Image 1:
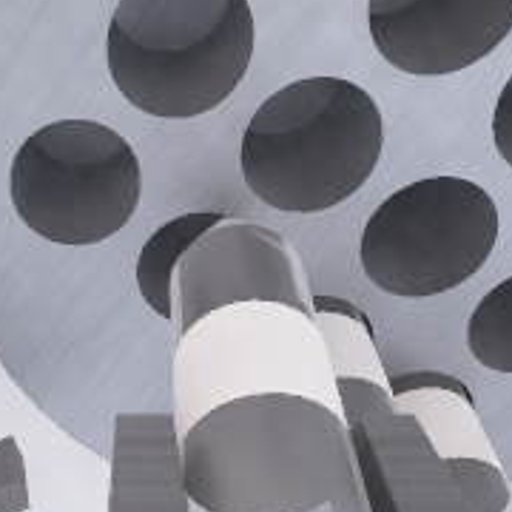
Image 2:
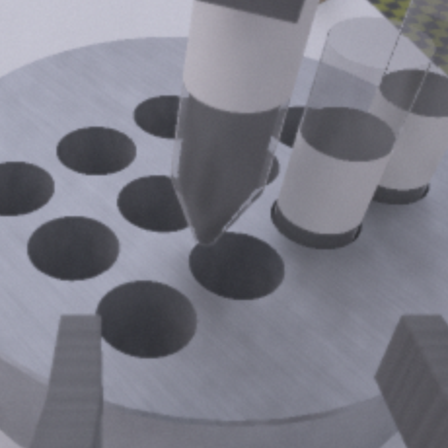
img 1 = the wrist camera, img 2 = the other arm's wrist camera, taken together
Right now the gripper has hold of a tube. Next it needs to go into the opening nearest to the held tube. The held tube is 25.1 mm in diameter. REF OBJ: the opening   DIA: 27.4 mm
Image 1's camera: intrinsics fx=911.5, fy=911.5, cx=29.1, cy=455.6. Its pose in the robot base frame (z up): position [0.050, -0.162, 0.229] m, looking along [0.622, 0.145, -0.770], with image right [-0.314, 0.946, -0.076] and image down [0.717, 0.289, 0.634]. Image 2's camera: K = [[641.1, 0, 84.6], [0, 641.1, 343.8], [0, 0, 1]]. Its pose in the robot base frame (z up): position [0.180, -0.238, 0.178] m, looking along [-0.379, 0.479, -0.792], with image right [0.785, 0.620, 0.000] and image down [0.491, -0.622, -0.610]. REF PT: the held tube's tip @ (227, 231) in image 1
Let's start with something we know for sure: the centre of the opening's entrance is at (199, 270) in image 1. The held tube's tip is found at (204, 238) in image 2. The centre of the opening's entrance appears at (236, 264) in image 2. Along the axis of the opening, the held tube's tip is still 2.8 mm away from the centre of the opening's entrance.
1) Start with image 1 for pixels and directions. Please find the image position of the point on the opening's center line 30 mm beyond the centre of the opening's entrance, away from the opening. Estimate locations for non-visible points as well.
(209, 344)
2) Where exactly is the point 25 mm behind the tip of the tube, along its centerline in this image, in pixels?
(236, 291)
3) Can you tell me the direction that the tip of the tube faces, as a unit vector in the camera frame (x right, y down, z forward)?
[0.09, -0.64, 0.76]
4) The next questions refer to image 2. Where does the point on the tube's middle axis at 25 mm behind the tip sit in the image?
(219, 168)
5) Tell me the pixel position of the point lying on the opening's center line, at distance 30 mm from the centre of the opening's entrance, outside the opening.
(258, 179)
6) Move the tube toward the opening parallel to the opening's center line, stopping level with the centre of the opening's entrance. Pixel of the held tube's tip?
(203, 245)
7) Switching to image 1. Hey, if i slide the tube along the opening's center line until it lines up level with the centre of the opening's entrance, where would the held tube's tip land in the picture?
(226, 225)
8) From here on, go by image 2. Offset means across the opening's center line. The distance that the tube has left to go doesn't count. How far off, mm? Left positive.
10.4 mm
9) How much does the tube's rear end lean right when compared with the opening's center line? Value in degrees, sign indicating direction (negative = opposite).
0
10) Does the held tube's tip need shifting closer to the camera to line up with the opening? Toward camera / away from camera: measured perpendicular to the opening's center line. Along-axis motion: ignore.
Yes
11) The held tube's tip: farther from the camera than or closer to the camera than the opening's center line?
Farther
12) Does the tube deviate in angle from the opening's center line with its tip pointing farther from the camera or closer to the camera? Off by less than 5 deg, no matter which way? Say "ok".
ok
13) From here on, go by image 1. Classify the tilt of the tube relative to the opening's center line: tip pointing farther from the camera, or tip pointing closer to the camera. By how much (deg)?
0 deg
